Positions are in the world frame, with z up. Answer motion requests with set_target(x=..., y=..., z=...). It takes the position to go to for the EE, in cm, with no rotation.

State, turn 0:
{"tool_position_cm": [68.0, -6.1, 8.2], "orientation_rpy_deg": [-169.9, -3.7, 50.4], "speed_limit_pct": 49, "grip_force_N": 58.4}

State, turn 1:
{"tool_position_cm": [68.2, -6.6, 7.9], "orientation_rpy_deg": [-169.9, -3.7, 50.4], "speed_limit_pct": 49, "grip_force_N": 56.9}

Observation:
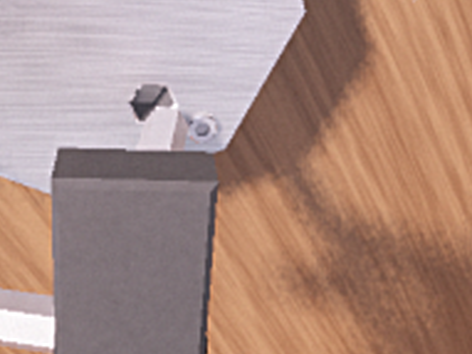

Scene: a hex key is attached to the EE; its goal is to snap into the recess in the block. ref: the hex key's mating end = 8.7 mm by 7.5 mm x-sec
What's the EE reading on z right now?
7.9
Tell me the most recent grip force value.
56.9 N
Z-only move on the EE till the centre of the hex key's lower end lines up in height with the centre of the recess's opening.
set_target(x=68.2, y=-6.6, z=7.3)
